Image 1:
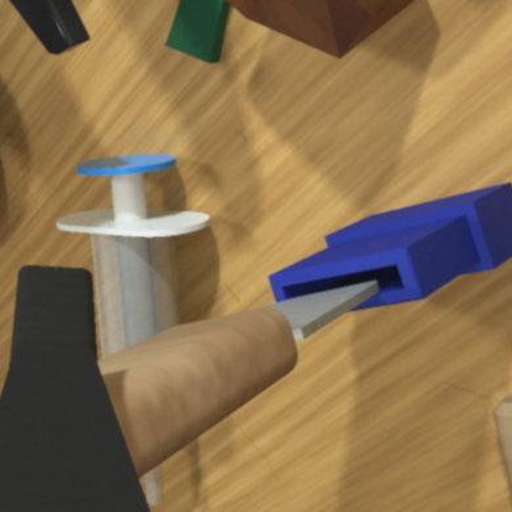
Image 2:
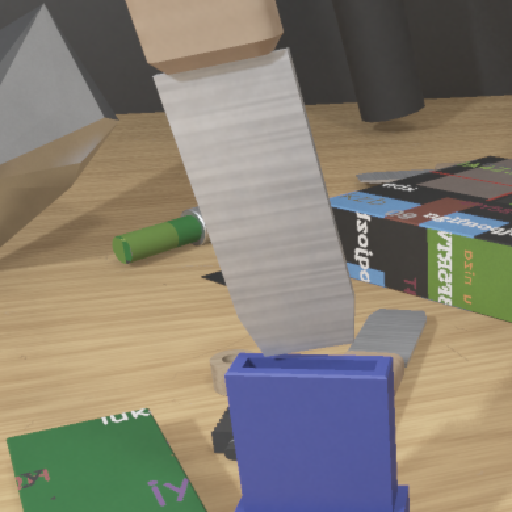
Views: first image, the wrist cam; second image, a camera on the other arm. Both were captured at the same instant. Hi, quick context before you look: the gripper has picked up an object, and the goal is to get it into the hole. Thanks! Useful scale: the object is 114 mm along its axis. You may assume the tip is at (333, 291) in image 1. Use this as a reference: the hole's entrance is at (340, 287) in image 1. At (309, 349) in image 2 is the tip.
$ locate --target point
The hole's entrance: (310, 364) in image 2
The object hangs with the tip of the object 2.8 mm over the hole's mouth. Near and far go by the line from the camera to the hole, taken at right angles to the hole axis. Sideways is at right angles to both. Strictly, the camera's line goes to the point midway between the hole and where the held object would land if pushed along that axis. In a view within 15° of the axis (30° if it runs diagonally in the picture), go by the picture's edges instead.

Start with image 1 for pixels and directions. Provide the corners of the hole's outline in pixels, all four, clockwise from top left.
(281, 286), (396, 263), (404, 288), (288, 309)
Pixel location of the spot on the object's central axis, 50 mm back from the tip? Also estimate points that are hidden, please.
(221, 353)
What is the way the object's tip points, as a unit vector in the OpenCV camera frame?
[0.53, -0.07, 0.85]
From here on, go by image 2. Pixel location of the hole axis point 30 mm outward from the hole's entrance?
(294, 188)
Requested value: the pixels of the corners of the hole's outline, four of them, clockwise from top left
(248, 357), (377, 360), (374, 370), (241, 367)
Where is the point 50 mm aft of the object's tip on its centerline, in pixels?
(211, 32)
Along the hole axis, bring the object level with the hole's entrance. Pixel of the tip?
(310, 364)
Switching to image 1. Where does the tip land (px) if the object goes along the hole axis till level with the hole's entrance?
(340, 287)
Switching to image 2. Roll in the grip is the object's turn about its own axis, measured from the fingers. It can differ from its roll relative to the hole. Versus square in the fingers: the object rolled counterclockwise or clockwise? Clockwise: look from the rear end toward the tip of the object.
Counterclockwise
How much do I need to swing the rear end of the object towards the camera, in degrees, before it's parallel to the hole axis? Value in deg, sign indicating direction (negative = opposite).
-0.6
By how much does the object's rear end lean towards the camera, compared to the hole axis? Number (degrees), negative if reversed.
+0.6
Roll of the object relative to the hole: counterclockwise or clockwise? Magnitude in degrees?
0.0°
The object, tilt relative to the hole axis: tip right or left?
Right
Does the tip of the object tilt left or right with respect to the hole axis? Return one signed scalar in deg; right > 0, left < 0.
+11.1
